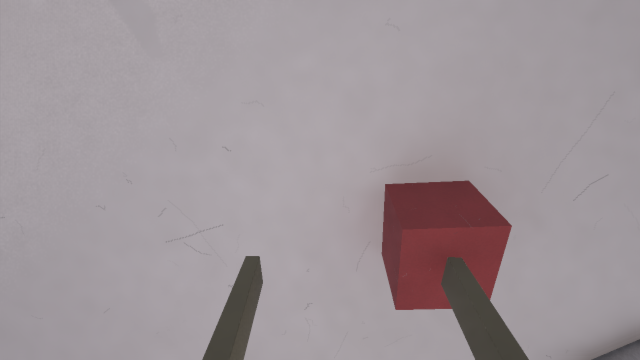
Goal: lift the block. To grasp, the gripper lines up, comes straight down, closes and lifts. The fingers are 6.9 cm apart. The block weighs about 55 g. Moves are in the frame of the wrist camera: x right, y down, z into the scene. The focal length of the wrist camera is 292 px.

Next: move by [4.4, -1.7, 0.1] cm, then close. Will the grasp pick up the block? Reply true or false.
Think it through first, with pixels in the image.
Open fingertips: [375, 224] and [557, 224]
Their height above the table: 3.1 cm
Way in: clear.
The fingers overlap it by 0.5 cm from their tips.
Width at the pads: 3.9 cm
Once gripped, the pads press on it head-on.
Weight: about 55 g
Center of mass: [433, 242], 1.8 cm horizontally from the middle of where it's gripped
The pads can hold that.
Answer: true

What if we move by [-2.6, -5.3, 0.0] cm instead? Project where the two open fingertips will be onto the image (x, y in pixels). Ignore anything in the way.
[193, 130] and [374, 130]

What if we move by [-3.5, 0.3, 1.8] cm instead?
[190, 264] and [347, 266]

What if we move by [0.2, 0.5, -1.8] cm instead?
[255, 302] and [474, 304]
